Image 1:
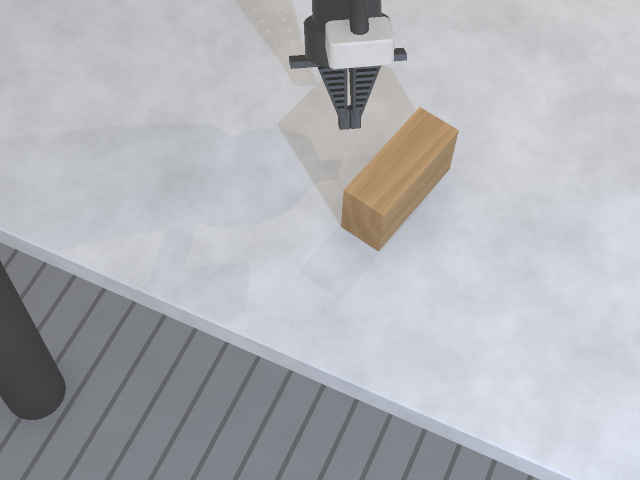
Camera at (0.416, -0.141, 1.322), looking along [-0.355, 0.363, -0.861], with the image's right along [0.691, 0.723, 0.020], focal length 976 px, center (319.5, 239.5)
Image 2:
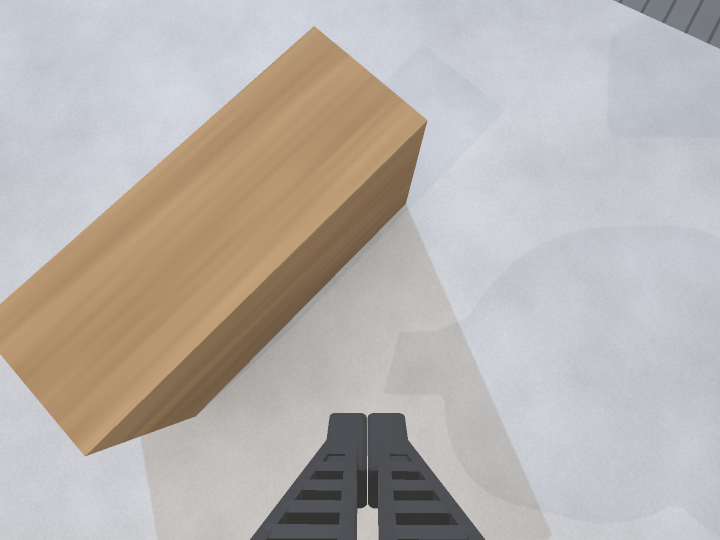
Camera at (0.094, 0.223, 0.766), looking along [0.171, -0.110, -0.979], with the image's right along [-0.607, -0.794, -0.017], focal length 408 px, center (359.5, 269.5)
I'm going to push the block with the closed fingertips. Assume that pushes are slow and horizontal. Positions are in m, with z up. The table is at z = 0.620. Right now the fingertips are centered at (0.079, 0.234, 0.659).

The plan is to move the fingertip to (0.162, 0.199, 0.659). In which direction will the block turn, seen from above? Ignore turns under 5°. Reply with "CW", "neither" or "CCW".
CCW
